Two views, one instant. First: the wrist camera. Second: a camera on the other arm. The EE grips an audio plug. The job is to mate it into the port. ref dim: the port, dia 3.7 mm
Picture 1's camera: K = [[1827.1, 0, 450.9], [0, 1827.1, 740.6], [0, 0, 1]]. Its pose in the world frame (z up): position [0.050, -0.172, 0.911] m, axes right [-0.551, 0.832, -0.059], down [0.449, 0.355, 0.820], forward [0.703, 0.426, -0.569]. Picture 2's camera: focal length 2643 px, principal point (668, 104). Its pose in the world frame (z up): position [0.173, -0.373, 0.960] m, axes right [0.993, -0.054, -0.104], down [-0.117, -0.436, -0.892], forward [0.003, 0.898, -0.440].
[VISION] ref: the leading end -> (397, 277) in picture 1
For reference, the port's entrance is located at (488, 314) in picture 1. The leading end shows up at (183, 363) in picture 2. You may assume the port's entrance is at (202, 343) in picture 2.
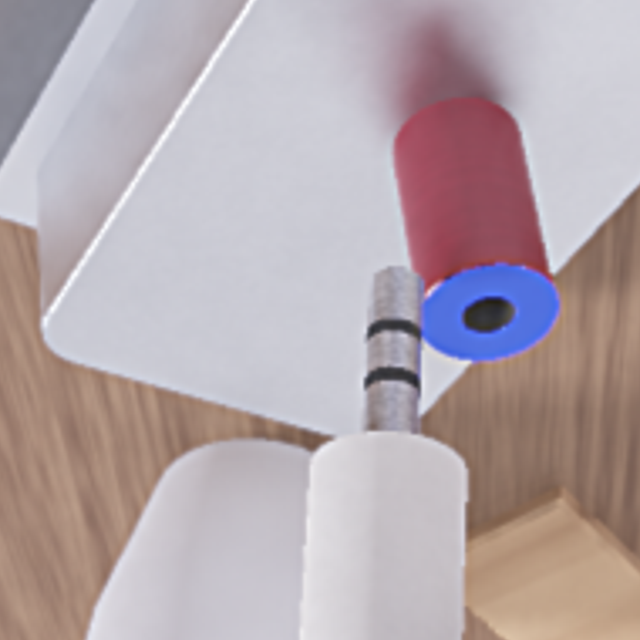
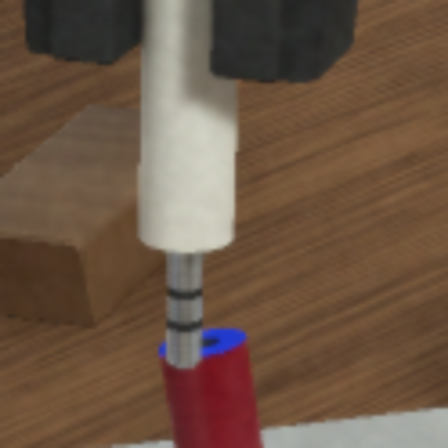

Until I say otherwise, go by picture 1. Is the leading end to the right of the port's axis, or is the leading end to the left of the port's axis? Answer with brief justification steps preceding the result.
Leading end at (397, 277), port at (488, 314)
Gap along the axis ≈ 0.4 mm
Pushed straight in, it lands at (396, 272)
Its miss has a component of 83.7 px left
Scale that way ≈ 15.4 px/mm
Offset = 83.7 / 15.4 = 5.4 mm
Final answer: left

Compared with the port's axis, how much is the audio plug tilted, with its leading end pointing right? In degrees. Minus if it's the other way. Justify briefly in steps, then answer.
Leading end at (397, 277)
20 mm back along its center line: (384, 559)
If it were straight, that would be at (439, 538)
The difference has a component of 58.8 px left
At about 16.9 px/mm, that's 58.8 / 16.9 = 3.5 mm
Its back end leans asin(3.5 / 20) = 10° that way, so its leading end points right
Final answer: +10

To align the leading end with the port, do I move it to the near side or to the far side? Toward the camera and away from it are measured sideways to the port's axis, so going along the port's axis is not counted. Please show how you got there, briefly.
Picture 1: leading end at (397, 277), port at (488, 314)
Picture 2: leading end at (183, 363), port at (202, 343)
Let g be the gap along the axis, d the offset away from picture 1's camera, and s the offset to the right in picture 1
s ≈ -5.4 mm
In picture 1 it looks -3.4 mm out along the axis: 0.77 g + 0.64 d + 0.02 s = -3.4
In picture 2 it looks -2.2 mm across the axis (right is positive): 0.87 d - 0.49 s = -2.2
Solving: g = 0.4 mm, d = -5.6 mm
Final answer: far side

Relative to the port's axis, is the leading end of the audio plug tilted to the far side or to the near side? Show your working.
If it were straight, the audio plug would be seen about 49° from end-on
It's seen about 55° from end-on
Its back end leans 55 - 49 = 6° to the far side, so its leading end points to the near side
Final answer: near side
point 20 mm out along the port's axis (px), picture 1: (536, 567)
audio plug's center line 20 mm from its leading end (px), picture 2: (187, 180)
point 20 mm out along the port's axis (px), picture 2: (173, 161)
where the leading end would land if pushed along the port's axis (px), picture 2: (184, 367)
